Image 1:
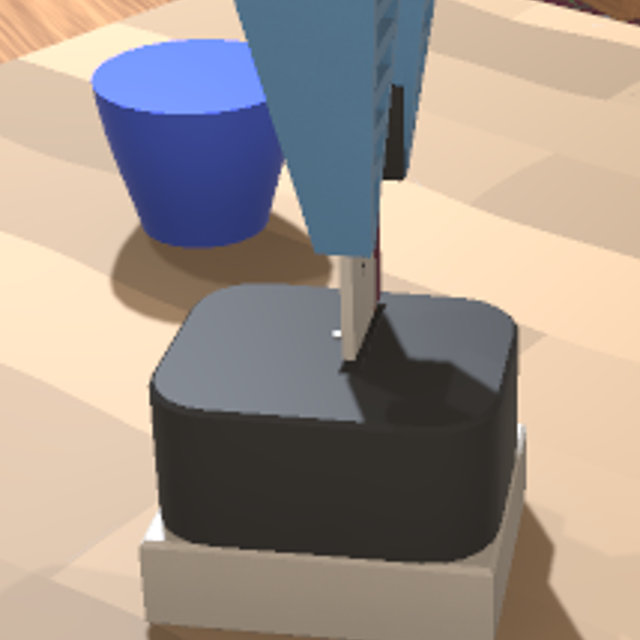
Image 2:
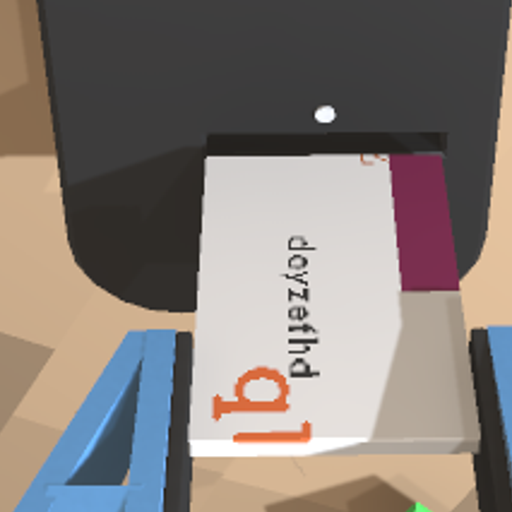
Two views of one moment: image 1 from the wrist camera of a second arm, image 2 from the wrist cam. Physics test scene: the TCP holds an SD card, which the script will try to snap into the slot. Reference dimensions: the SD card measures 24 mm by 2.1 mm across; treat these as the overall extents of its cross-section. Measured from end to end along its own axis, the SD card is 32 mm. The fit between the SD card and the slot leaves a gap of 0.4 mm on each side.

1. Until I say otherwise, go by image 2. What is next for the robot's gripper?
It's lined up and straight, so slide it straight in.
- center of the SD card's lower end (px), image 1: (362, 326)
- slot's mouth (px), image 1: (363, 337)
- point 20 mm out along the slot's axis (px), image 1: (360, 236)
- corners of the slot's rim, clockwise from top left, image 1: (369, 303), (384, 304), (356, 373), (340, 372)
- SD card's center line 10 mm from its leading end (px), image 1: (361, 276)
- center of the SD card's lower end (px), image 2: (323, 161)
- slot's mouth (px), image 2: (324, 145)
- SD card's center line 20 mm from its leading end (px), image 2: (329, 325)
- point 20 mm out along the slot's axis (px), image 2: (330, 305)
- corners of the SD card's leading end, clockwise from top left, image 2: (206, 155), (440, 153), (439, 167), (207, 169)
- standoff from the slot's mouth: 2.3 mm
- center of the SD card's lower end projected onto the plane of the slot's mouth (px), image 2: (323, 145)
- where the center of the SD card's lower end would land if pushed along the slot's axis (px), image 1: (362, 337)

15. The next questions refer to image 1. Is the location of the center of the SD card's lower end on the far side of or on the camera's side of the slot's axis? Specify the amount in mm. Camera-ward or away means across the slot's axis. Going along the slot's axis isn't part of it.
0.1 mm to the camera's side

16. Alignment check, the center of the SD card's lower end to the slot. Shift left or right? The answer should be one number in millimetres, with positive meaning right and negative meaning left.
0.1
